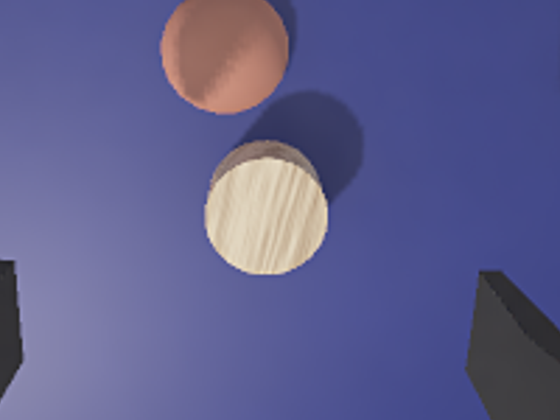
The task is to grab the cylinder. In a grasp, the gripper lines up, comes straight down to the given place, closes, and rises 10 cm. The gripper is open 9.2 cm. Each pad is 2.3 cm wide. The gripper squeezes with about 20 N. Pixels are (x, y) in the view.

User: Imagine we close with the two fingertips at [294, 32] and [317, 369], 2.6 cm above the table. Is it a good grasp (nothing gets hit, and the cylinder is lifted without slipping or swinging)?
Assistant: No.
